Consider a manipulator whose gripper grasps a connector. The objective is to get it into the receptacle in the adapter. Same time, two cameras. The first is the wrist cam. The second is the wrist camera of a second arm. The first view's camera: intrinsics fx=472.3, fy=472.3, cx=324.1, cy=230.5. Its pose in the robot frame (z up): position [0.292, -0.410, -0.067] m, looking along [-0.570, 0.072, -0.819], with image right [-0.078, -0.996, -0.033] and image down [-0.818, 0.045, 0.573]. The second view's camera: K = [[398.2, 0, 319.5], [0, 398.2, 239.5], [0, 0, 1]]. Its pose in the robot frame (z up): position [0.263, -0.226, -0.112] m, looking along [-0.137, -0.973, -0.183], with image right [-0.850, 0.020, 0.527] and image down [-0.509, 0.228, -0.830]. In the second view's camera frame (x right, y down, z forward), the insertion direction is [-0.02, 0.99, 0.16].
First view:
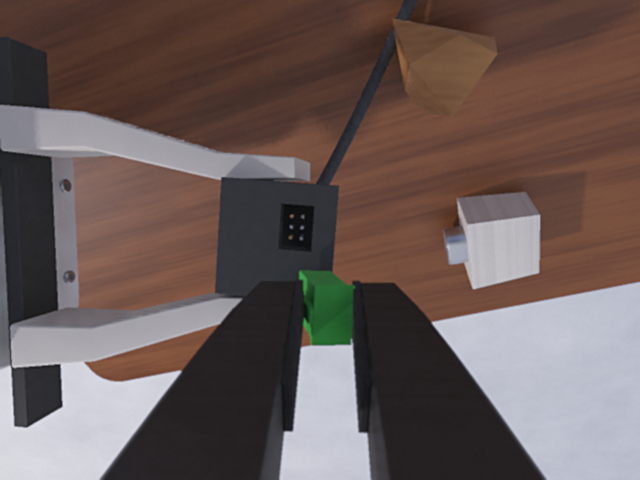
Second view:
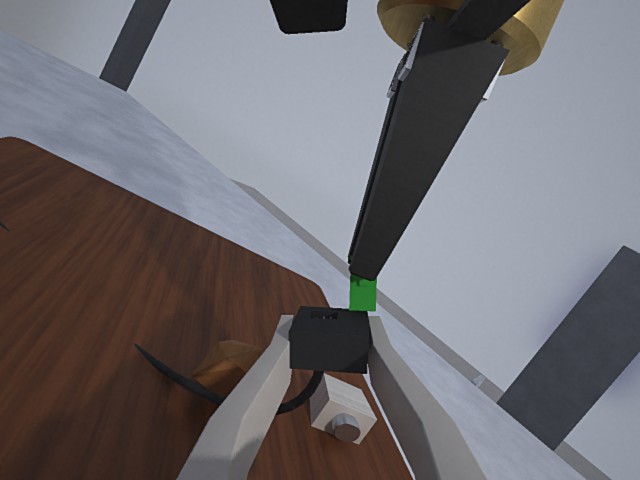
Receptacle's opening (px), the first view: (296, 227)
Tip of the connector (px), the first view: (313, 292)
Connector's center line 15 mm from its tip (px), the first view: (324, 305)
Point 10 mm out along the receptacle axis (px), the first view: (293, 230)
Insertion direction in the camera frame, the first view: [0.00, -0.08, 1.00]
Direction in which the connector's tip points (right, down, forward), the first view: [-0.20, -0.08, 0.98]
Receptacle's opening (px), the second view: (323, 314)
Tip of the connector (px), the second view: (362, 309)
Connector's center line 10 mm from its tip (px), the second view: (362, 287)
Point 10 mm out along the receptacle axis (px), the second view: (324, 293)
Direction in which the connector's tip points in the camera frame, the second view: [-0.04, 1.00, -0.04]
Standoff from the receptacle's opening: 1 mm
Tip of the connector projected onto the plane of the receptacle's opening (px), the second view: (362, 312)
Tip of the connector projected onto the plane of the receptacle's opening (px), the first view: (314, 291)
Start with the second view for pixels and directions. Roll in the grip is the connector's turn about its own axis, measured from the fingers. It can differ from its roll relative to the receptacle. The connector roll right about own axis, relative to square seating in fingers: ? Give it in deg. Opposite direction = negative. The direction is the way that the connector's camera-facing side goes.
-2.3
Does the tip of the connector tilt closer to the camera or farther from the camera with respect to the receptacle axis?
Closer
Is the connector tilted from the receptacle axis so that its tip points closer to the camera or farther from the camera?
Closer
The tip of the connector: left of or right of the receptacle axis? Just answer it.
Right
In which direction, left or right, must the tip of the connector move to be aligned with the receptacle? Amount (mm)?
17 mm left
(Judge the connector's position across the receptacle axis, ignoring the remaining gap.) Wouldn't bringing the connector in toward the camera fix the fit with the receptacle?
Yes
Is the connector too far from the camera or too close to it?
Too far from the camera, by 6 mm.
